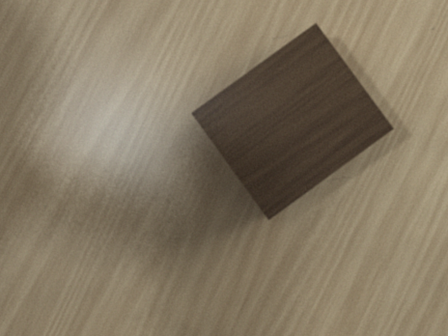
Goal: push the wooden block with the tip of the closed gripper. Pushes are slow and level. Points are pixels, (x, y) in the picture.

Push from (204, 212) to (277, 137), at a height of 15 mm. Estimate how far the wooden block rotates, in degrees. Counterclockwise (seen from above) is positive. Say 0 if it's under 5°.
0
